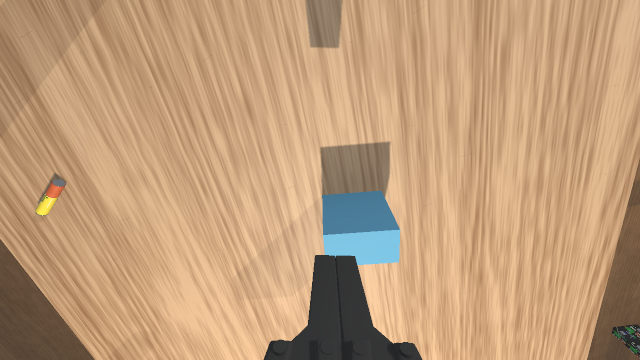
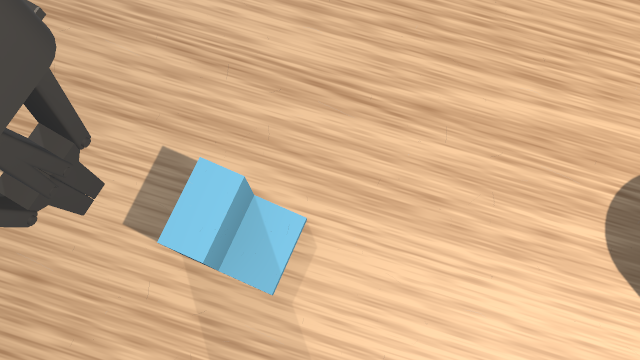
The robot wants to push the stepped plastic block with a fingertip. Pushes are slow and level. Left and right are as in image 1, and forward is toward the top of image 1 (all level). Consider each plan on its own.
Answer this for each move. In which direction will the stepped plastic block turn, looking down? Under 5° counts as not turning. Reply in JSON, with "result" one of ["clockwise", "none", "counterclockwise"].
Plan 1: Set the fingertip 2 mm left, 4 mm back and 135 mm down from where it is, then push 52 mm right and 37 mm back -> {"result": "clockwise"}
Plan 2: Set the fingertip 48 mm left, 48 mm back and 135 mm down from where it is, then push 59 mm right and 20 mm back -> {"result": "counterclockwise"}
